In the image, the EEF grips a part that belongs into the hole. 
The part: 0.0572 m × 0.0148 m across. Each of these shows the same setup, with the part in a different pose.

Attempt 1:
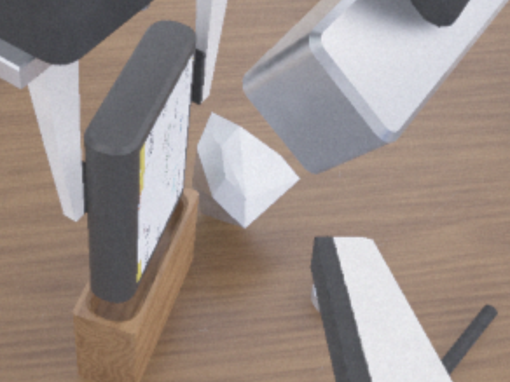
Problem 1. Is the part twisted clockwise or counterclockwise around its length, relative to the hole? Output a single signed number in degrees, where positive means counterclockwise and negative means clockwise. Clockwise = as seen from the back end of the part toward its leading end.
0
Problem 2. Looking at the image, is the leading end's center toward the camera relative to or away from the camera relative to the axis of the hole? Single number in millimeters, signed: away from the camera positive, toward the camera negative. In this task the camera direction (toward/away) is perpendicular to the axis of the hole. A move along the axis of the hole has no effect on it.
0.0
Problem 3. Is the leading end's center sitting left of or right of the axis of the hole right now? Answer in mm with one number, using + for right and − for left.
-0.1
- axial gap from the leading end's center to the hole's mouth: 6.9 mm

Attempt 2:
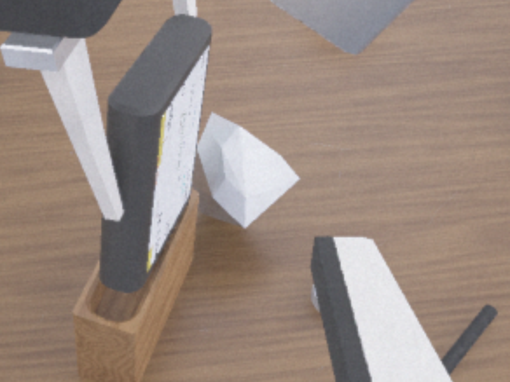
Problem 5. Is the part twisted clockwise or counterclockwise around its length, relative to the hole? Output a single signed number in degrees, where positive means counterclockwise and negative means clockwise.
0
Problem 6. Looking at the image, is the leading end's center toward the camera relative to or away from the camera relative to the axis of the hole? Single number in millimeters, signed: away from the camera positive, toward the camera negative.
1.0
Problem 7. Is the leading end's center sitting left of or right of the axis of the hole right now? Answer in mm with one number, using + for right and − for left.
2.4
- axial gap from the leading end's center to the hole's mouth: 5.8 mm

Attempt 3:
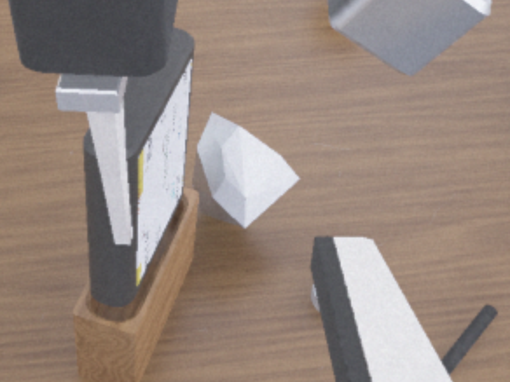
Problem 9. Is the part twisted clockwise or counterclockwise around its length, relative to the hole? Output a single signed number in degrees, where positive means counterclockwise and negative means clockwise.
0
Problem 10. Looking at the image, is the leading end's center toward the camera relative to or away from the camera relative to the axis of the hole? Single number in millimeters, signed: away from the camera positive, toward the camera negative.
0.0
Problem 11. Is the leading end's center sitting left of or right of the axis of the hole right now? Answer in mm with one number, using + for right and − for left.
-0.2
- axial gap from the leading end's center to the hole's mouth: 4.6 mm

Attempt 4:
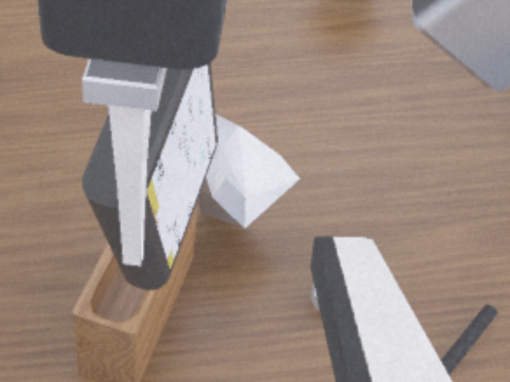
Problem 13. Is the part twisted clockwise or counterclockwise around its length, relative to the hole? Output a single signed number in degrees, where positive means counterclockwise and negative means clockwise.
0
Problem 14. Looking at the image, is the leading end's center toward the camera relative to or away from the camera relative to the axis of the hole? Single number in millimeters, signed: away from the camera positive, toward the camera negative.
-4.5
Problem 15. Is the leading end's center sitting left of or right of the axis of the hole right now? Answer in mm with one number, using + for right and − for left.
9.9
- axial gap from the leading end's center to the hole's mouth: 28.9 mm

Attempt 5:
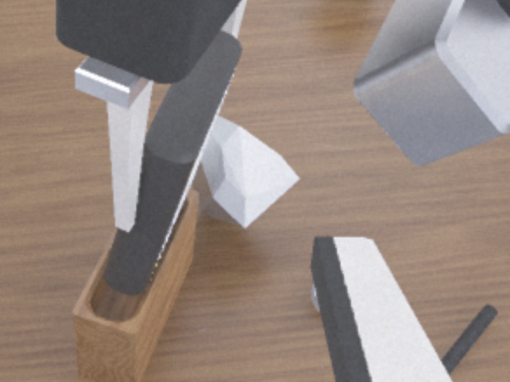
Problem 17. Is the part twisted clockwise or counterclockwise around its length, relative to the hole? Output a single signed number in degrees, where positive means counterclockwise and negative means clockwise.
2
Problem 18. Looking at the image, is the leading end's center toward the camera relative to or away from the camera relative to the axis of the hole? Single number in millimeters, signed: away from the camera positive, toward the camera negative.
6.3
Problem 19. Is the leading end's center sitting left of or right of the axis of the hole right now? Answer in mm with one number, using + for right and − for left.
2.7
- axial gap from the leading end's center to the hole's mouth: 2.7 mm

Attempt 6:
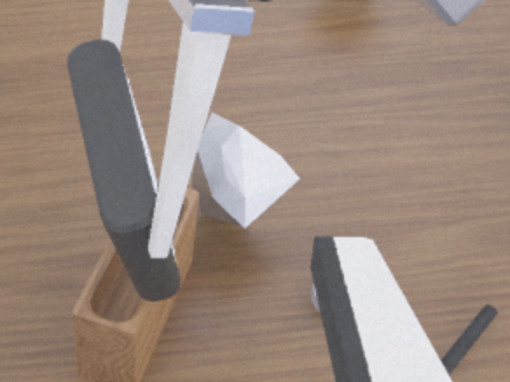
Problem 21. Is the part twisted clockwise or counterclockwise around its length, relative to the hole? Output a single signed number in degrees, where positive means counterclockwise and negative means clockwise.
32
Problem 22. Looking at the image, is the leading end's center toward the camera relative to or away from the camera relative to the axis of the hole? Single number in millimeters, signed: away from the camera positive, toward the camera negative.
4.4
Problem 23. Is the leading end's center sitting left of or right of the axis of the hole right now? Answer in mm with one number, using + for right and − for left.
1.2
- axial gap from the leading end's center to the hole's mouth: 10.1 mm

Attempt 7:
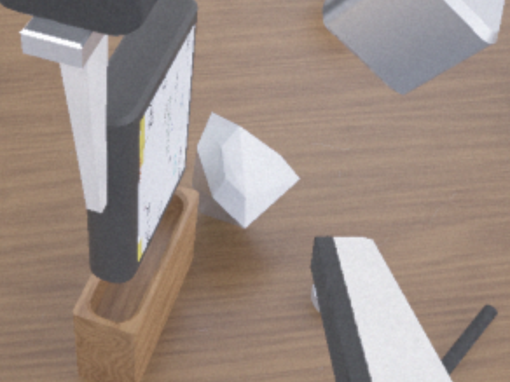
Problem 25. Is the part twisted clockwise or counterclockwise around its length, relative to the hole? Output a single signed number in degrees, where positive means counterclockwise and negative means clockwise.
0
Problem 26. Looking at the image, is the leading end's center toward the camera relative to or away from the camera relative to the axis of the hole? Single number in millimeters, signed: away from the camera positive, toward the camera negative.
0.0
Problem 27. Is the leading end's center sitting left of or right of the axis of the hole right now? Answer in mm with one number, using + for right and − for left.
0.0
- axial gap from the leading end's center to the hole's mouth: 17.4 mm

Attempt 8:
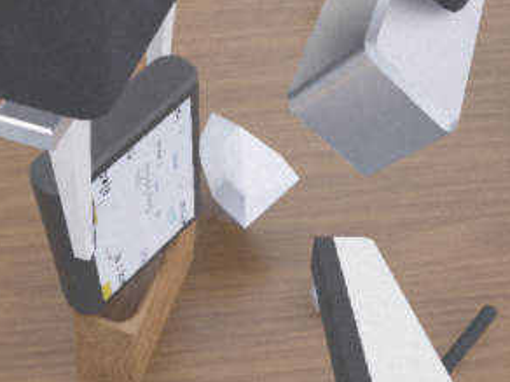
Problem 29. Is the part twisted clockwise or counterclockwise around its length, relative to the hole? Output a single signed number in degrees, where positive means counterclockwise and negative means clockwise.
-22
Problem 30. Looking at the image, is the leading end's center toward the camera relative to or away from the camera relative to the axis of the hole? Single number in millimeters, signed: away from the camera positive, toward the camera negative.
-4.8
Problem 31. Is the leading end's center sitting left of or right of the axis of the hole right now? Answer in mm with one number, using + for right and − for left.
-1.4
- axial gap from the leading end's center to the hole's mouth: 4.6 mm
